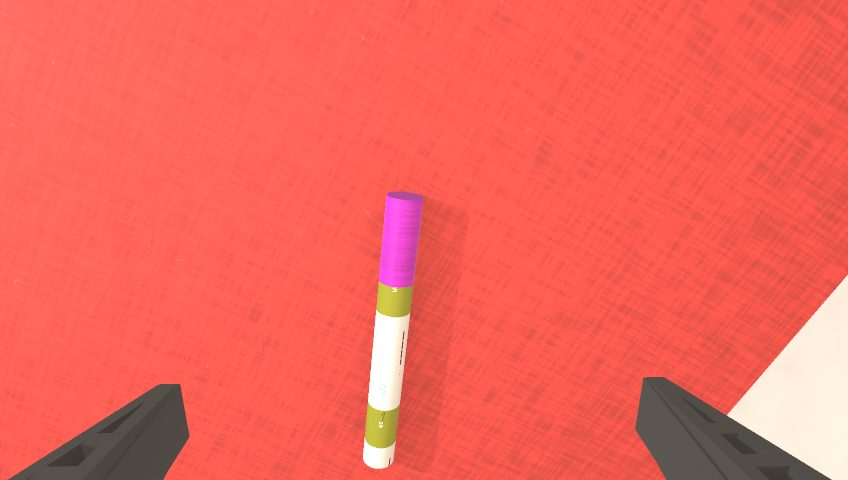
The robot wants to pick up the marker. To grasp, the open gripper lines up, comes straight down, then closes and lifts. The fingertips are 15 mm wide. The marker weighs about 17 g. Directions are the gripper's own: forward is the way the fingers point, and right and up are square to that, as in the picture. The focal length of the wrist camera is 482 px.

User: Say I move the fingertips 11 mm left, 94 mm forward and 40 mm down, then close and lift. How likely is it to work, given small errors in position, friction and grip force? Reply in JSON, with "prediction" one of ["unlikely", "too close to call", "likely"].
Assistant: {"prediction": "unlikely"}

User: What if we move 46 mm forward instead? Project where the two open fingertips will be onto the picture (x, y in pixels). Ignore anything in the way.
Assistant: [248, 320] and [576, 316]

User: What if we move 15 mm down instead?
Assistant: [195, 461] and [632, 453]

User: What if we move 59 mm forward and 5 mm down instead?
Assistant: [262, 315] and [563, 312]
